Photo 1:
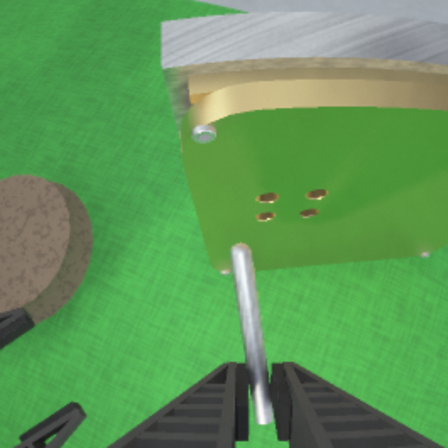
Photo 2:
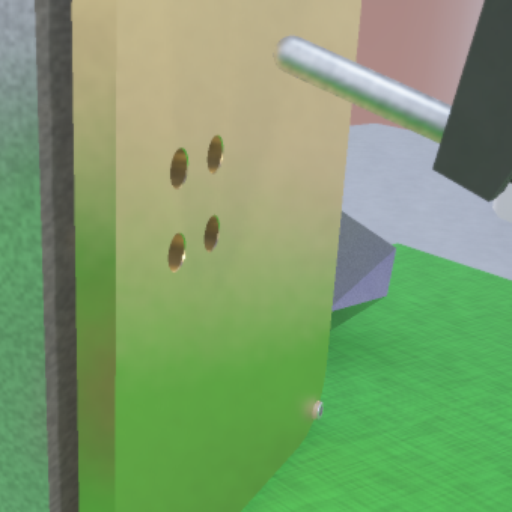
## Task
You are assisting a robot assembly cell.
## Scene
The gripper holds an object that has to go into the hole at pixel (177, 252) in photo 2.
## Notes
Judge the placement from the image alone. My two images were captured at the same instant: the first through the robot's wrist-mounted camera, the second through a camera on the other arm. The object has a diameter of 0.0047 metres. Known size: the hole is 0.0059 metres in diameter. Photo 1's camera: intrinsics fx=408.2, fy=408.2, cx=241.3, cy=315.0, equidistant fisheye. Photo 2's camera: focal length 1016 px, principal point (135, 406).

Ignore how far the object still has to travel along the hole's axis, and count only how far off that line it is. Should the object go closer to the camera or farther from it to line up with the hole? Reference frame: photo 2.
Farther

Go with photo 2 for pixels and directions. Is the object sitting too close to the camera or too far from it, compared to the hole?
Too close

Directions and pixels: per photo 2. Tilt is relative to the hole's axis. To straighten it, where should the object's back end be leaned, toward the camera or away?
It should be leaned toward the camera.

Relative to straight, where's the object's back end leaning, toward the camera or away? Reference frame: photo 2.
It's leaning away from the camera.

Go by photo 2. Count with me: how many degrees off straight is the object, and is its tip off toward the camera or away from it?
7 degrees, toward the camera.

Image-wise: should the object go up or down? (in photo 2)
Down

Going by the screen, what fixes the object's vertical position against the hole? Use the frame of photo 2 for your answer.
Bring it lower

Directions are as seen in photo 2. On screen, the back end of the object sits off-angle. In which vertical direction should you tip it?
Up

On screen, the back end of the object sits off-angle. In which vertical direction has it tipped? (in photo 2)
Down

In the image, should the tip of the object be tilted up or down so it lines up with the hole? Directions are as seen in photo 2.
down
